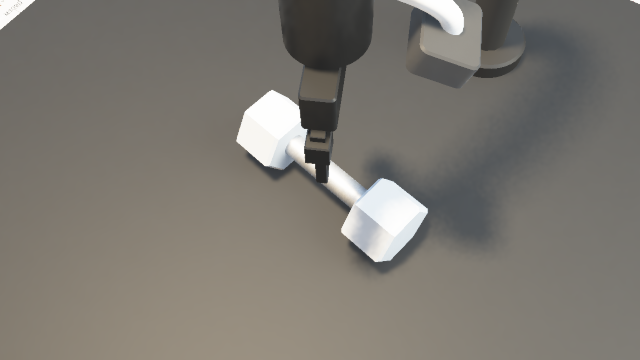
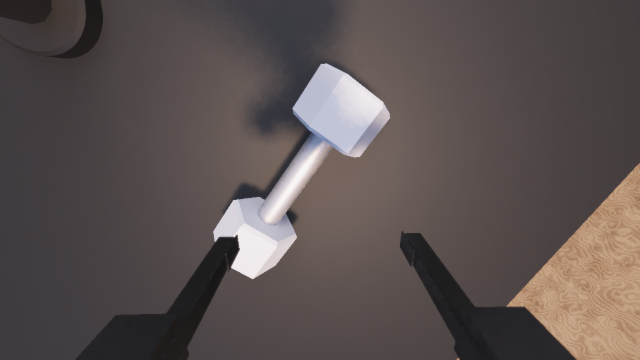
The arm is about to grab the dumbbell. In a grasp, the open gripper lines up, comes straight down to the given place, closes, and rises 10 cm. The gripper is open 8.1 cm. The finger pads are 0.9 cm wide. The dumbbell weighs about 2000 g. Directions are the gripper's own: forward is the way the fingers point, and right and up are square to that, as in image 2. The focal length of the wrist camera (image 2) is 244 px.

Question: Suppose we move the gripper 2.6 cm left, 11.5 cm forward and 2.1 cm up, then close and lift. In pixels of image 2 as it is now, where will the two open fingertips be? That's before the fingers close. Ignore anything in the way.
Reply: (246, 151) and (334, 150)

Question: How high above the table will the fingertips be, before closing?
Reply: 3.3 cm

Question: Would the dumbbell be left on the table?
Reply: Yes.
